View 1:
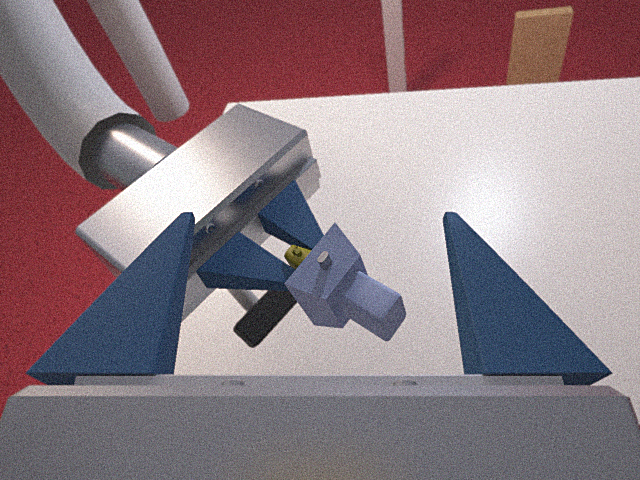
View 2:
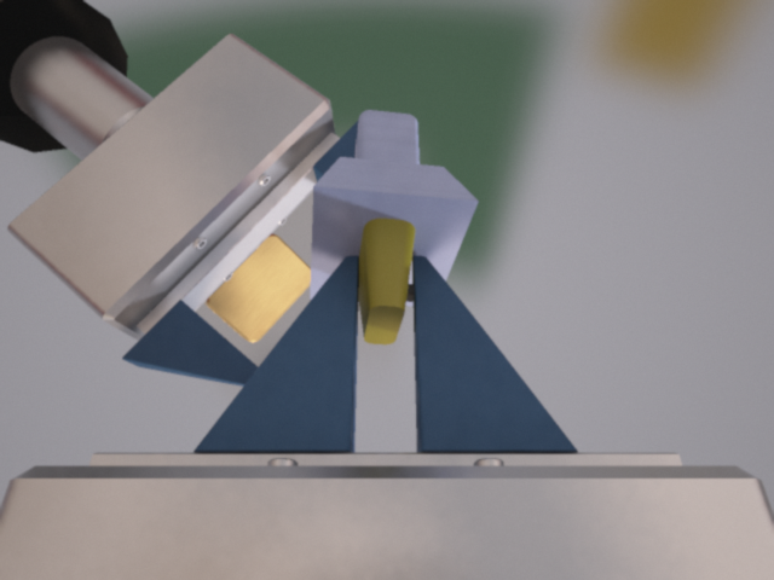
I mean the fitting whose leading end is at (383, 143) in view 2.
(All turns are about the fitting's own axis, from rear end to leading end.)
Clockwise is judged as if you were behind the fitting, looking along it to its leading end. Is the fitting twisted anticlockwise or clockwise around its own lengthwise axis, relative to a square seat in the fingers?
Clockwise
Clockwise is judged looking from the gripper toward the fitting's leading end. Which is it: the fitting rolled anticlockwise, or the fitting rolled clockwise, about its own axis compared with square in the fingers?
Clockwise
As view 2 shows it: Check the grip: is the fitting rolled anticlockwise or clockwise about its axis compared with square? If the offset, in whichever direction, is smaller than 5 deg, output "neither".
Clockwise
